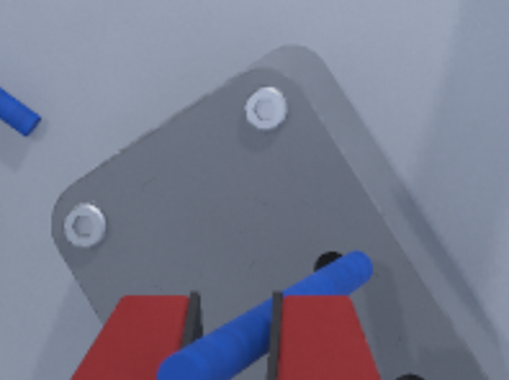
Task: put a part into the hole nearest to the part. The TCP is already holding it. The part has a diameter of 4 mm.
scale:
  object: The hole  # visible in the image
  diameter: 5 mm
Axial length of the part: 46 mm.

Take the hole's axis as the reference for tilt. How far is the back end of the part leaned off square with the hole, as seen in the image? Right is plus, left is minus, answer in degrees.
-16°
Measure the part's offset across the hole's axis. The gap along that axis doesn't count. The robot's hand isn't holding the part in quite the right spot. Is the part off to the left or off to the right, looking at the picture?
It's off to the right.
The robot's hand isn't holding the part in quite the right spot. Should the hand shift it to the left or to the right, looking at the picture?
It should shift it to the left.
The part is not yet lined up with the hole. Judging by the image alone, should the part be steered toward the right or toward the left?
Toward the left
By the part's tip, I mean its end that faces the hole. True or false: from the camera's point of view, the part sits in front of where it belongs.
True
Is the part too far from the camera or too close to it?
Too close to the camera, by 3.3 mm.
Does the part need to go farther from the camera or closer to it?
Farther from the camera, by 3.3 mm.
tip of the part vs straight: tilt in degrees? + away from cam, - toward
+4°
